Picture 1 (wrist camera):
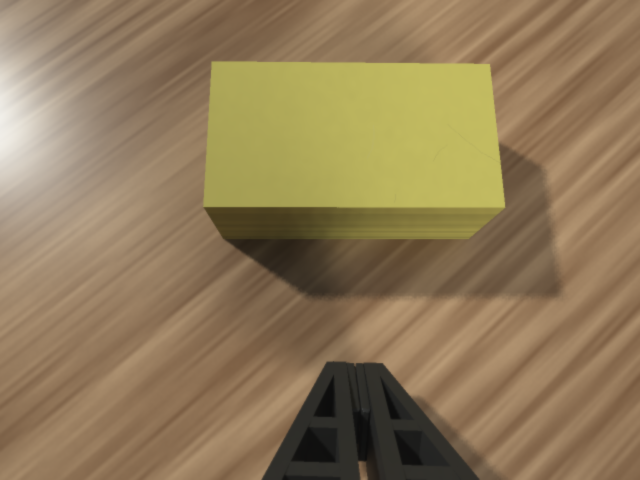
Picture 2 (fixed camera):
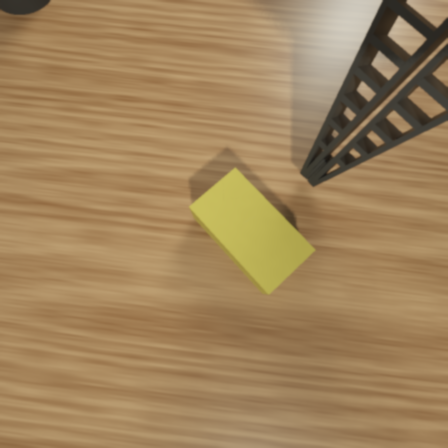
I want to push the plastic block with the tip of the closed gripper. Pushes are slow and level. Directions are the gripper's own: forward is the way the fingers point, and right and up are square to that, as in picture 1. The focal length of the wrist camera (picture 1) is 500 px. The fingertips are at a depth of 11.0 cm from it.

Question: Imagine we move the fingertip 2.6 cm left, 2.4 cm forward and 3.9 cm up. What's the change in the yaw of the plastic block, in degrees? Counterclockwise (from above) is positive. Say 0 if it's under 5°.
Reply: -25

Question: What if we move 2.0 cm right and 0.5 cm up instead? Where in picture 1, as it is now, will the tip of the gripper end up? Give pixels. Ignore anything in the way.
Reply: [448, 370]
